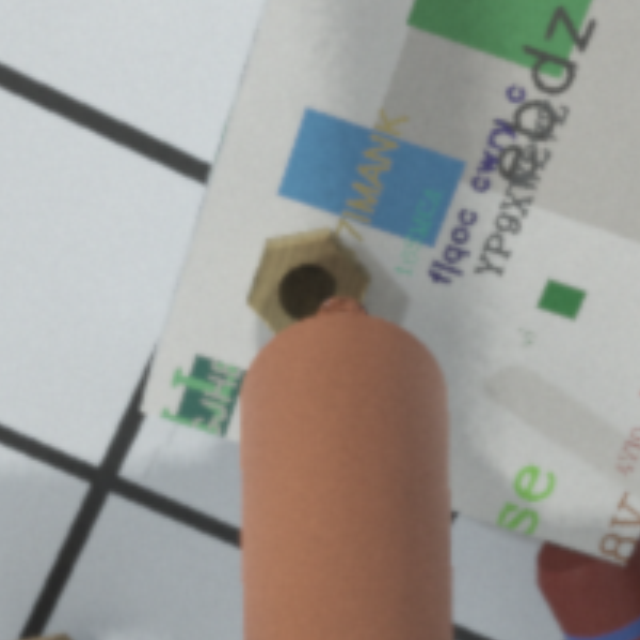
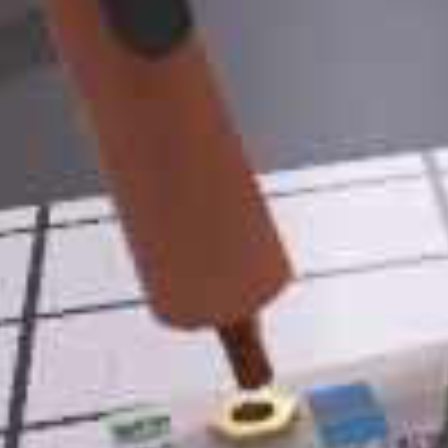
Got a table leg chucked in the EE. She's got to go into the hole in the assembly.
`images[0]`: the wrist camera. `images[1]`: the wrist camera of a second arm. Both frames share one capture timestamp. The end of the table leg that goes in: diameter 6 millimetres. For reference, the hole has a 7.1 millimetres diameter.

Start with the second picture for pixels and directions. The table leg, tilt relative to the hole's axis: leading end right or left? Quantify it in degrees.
Right, 9°
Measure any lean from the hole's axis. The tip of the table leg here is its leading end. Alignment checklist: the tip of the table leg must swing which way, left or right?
left
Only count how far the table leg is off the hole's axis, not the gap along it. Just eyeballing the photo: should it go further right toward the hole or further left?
It should go further left.
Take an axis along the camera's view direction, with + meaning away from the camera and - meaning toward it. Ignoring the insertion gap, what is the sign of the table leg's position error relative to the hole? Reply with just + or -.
-
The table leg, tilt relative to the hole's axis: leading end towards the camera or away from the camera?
Away
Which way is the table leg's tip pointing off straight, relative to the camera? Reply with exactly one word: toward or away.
away
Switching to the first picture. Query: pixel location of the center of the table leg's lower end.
(342, 319)
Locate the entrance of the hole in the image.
(308, 293)
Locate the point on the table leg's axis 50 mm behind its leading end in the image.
(347, 602)
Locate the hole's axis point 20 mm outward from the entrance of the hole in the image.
(305, 358)
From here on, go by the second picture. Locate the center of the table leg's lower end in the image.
(256, 379)
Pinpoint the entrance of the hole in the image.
(253, 412)
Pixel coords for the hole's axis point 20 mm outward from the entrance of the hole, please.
(232, 300)
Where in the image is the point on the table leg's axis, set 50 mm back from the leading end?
(149, 96)
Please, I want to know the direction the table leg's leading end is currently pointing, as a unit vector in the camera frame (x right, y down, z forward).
[0.17, 0.81, 0.57]
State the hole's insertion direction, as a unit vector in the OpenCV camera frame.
[0.05, 0.88, 0.48]
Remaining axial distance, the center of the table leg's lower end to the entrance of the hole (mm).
7.7 mm
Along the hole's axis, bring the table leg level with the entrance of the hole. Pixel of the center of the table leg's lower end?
(264, 422)
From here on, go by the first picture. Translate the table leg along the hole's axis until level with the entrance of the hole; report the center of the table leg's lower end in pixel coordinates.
(342, 295)
